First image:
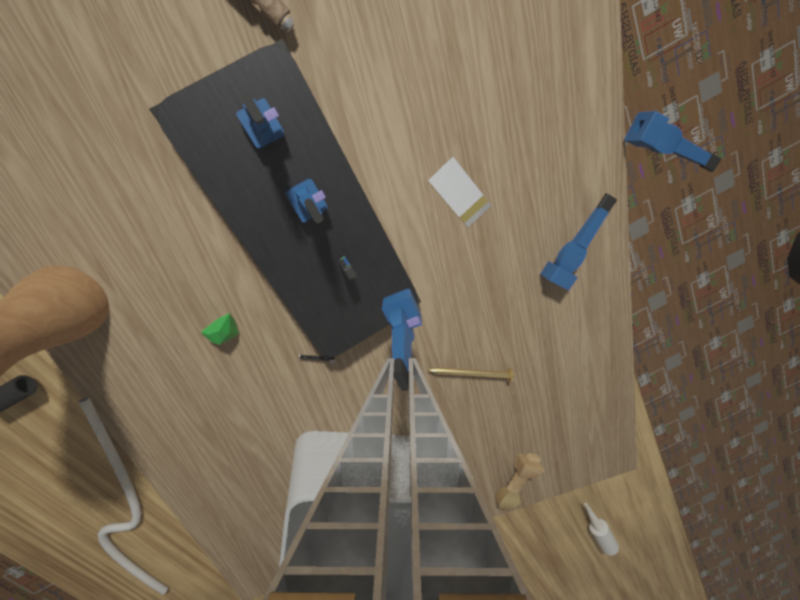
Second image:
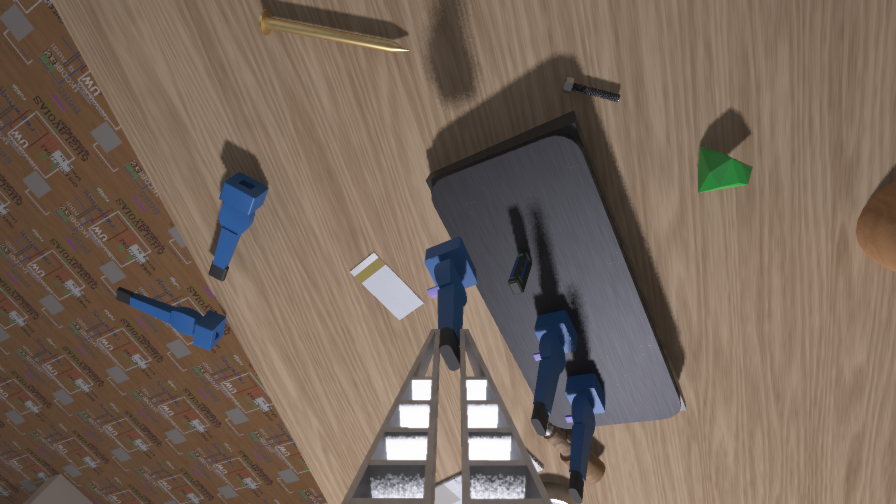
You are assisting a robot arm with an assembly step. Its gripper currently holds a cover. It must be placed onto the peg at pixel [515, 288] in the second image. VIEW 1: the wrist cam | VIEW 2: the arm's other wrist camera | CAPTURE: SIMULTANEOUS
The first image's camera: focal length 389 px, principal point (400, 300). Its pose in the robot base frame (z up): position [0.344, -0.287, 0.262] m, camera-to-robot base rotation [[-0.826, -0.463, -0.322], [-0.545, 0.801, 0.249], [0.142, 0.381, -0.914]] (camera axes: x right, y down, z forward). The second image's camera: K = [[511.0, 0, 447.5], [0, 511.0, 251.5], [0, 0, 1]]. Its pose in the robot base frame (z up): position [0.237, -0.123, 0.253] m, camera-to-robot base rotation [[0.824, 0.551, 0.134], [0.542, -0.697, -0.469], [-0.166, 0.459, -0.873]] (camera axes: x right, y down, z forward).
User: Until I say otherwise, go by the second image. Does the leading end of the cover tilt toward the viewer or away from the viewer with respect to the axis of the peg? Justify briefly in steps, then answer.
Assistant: Leading end at (451, 260)
50 mm back along its center line: (450, 323)
If it were straight, that would be at (410, 332)
The difference has a component of 19.8 px toward the viewer
At about 2.08 px/mm, that's 19.8 / 2.08 = 9.5 mm
Its back end leans asin(9.5 / 50) = 11° that way, so its leading end points away from the viewer
Answer: away
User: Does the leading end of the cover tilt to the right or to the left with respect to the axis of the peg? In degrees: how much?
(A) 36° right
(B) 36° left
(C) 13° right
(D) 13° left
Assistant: D
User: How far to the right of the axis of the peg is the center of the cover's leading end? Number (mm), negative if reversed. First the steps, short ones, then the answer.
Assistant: Leading end at (451, 260), peg at (515, 288)
Gap along the axis ≈ 13.2 mm
Pushed straight on, it lands at (459, 245)
Its miss has a component of 68.4 px to the left
Scale that way ≈ 2.18 px/mm
Offset = 68.4 / 2.18 = 31.4 mm
Answer: -31.4
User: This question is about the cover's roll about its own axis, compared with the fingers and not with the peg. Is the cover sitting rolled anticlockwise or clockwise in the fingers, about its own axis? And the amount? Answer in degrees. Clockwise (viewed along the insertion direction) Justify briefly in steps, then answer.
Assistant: Across its leading end, its midline runs from (433, 267) to (468, 253)
Square in the fingers, that would run from (432, 260) to (470, 260)
So it's rolled about 23° anticlockwise
Answer: anticlockwise, 23°
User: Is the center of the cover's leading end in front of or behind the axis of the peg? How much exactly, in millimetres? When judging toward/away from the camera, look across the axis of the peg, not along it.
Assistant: in front, 9.5 mm
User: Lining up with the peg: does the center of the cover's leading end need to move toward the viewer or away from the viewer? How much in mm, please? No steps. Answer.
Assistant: away, 9.5 mm
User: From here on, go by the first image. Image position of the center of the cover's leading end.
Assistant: (402, 306)
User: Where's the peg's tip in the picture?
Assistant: (350, 273)
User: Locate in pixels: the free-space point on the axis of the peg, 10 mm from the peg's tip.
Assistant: (353, 277)
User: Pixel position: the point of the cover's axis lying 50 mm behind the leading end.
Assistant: (401, 355)
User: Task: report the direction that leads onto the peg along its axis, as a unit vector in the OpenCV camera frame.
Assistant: [-0.27, -0.31, 0.91]
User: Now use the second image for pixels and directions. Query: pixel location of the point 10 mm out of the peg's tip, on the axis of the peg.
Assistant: (511, 300)
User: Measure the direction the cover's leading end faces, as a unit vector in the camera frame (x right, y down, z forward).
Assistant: [0.01, -0.43, 0.90]
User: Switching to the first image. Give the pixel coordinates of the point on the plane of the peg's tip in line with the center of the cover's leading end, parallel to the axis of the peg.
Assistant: (396, 299)
